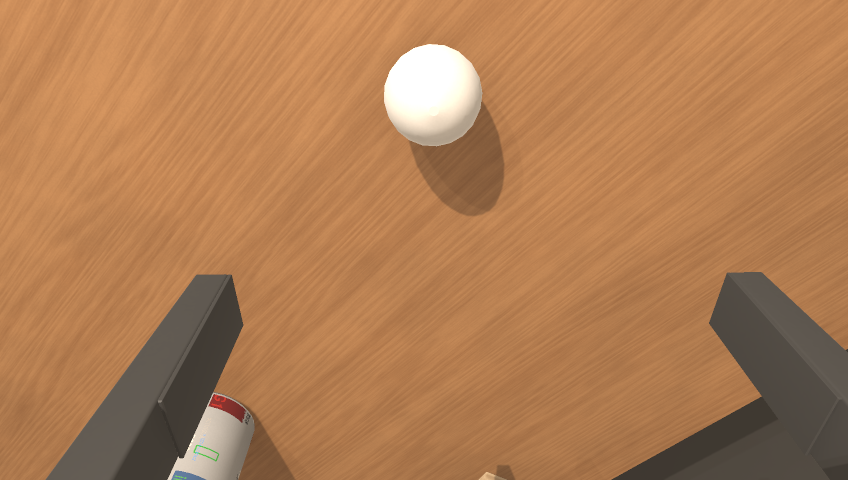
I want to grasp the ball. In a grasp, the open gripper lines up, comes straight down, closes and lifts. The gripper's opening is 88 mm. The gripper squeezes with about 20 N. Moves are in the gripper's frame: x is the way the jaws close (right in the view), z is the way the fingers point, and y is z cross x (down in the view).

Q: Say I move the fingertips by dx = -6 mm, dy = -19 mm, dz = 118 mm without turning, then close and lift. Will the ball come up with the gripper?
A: No

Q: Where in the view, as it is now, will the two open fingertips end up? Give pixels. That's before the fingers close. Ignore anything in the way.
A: [310, 58] and [555, 57]
